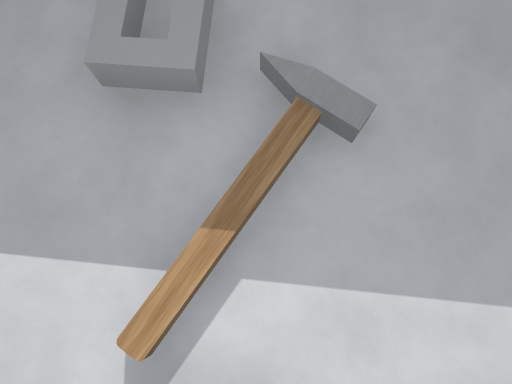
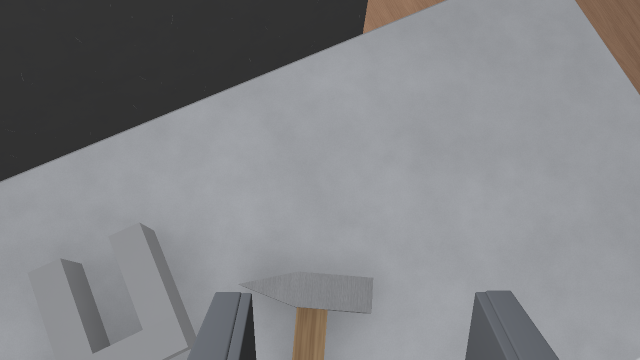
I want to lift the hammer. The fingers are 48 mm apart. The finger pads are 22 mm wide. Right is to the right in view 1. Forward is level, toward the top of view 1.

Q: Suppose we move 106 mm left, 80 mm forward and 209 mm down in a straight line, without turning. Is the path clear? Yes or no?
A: No
